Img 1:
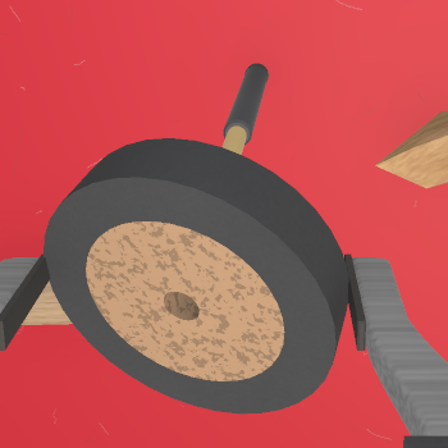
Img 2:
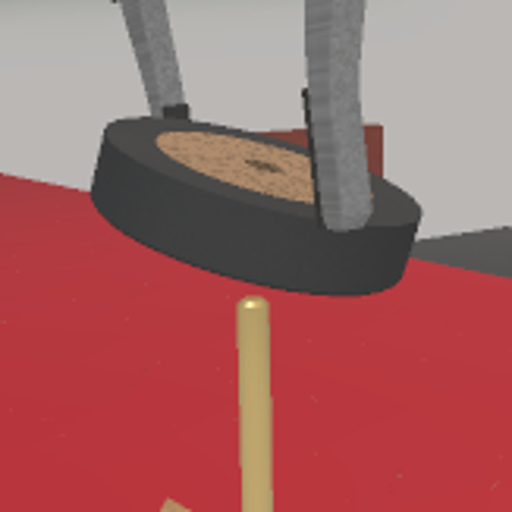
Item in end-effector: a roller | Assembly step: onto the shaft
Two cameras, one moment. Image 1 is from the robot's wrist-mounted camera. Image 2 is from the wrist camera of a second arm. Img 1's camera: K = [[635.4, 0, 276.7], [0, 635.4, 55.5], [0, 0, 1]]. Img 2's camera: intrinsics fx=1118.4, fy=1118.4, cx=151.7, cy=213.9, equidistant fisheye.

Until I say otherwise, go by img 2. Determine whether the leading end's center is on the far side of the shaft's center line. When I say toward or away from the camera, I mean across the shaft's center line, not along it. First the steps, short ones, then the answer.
Img 2: leading end at [247, 232], shaft at [252, 298]
Img 1: leading end at [207, 257], shaft at [207, 224]
Let g be the gap along the axis, d the offset away from img 2's camera, and s the offset to the right in img 2
s ≈ -0.6 mm
In img 2 it looks 10.8 mm out along the axis: 0.98 g + 0.21 d = 10.8
In img 1 it looks 2.0 mm across the axis (right is positive): 0.99 d - 0.13 s = 2.0
Solving: g = 10.6 mm, d = 1.9 mm
Answer: Yes
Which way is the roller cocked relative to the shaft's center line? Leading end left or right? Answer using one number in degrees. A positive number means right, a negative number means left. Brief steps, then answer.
Leading end at [247, 232]
10 mm back along its center line: [262, 174]
If it were straight, that would be at [244, 171]
The difference has a component of 17.6 px right
At about 6.22 px/mm, that's 17.6 / 6.22 = 2.8 mm
Its tail end leans asin(2.8 / 10) = 16° that way, so its leading end points left
Answer: -16
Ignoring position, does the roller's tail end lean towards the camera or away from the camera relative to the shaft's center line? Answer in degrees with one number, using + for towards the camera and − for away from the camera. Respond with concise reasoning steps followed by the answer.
If it were straight, the roller would be seen about 81° from end-on
It's seen about 74° from end-on
Its tail end leans 81 - 74 = 7° towards the camera, so its leading end points away from the camera
Answer: 7
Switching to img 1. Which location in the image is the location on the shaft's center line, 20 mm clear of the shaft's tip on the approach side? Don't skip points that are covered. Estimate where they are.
[186, 287]
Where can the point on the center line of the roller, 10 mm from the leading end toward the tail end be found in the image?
[184, 299]
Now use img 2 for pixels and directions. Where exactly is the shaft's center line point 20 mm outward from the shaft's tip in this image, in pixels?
[248, 176]
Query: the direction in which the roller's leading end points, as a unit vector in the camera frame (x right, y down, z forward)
[-0.23, 0.93, 0.28]
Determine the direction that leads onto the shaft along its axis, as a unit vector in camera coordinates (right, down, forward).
[0.04, 0.99, 0.13]
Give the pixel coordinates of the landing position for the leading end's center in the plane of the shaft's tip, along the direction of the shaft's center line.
[249, 296]
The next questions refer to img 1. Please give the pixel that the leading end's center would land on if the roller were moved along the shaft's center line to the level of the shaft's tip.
[217, 226]
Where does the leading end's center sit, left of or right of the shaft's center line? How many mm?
2.0 mm right
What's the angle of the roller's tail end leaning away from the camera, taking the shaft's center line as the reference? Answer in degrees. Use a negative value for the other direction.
15
